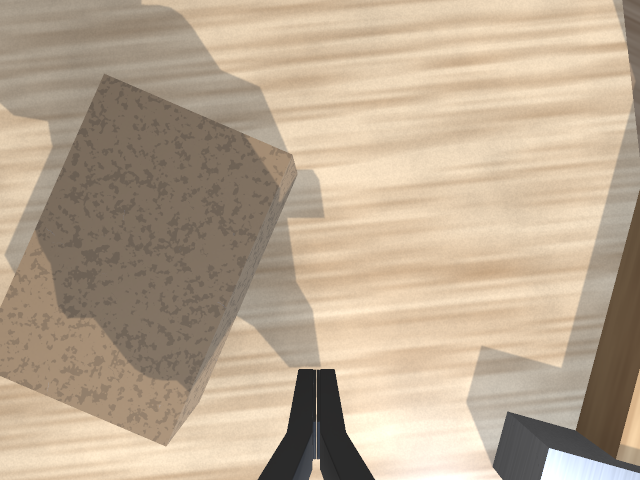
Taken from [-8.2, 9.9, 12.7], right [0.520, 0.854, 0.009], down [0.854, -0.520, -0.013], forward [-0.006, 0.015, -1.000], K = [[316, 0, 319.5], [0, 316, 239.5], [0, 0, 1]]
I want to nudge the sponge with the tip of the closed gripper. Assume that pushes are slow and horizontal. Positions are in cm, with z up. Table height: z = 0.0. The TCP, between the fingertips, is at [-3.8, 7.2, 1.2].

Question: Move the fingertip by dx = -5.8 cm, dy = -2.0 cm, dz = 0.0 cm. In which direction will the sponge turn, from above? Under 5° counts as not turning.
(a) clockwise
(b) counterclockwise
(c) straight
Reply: c

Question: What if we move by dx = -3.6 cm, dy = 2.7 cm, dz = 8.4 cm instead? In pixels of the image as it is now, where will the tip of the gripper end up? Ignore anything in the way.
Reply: [358, 316]
